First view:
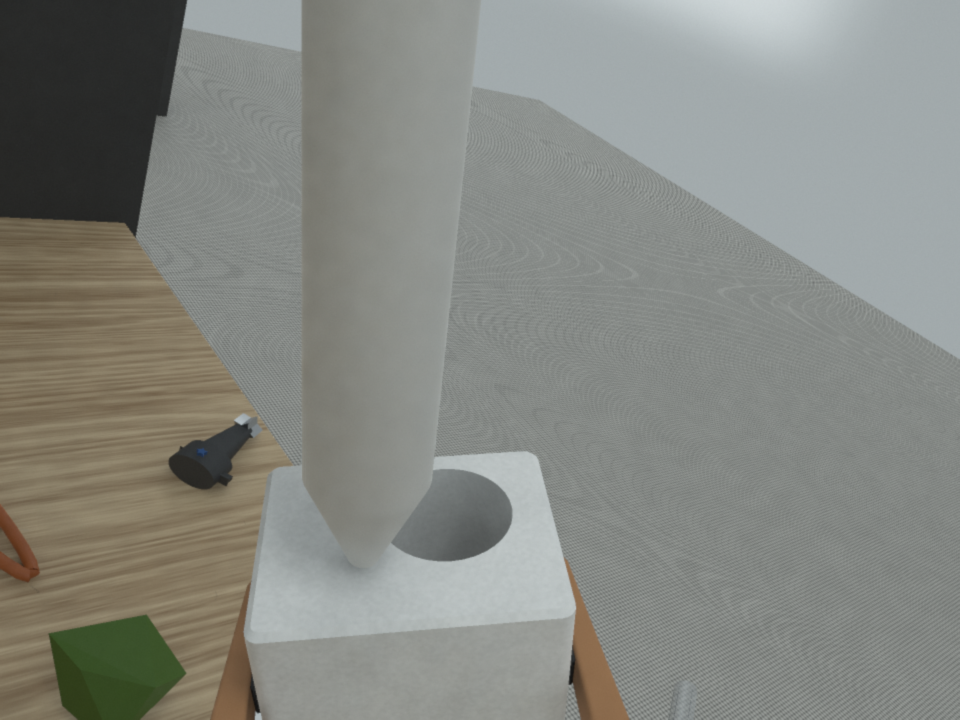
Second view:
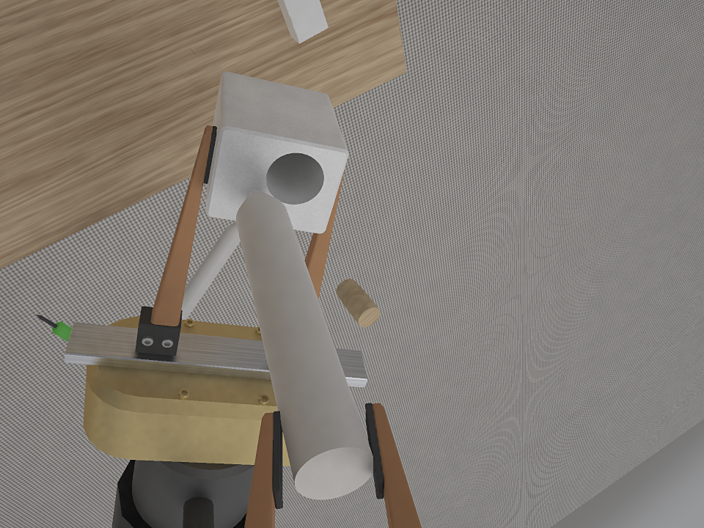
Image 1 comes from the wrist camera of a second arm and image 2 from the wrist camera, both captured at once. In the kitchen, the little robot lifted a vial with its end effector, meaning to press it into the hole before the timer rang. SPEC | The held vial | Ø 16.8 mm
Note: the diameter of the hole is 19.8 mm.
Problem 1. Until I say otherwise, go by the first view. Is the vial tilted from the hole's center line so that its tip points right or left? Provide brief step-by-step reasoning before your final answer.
Tip at (363, 557)
50 mm back along its center line: (380, 219)
If it were straight, that would be at (331, 221)
The difference has a component of 49.0 px right
At about 9.4 px/mm, that's 49.0 / 9.4 = 5.2 mm
Its tail end leans asin(5.2 / 50) = 6° that way, so its tip points left
Answer: Left
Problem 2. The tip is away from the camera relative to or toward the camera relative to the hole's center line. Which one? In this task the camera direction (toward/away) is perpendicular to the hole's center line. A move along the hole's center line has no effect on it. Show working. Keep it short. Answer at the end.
The first view: tip at (363, 557), hole at (445, 512)
The second view: tip at (255, 194), hole at (295, 179)
Let g be the gap along the axis, d the offset away from the first view's camera, and s the offset to the right in the first view
s ≈ -12.1 mm
In the first view it looks -5.8 mm out along the axis: 0.73 g + 0.68 d + 0.04 s = -5.8
In the second view it looks 2.8 mm out along the axis: 0.48 g - 0.81 d + 0.33 s = 2.8
Solving: g = 0.3 mm, d = -8.2 mm
Answer: Toward
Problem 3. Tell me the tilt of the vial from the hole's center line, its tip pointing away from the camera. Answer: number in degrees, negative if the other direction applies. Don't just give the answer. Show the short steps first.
If it were straight, the vial would be seen about 45° from end-on
It's seen about 45° from end-on
Its tail end leans 45 - 45 = 0°
Answer: 0
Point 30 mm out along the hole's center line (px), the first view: (442, 338)
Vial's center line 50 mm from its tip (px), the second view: (280, 284)
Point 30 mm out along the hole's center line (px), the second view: (304, 226)
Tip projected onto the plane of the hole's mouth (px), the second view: (255, 194)
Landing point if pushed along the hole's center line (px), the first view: (363, 558)
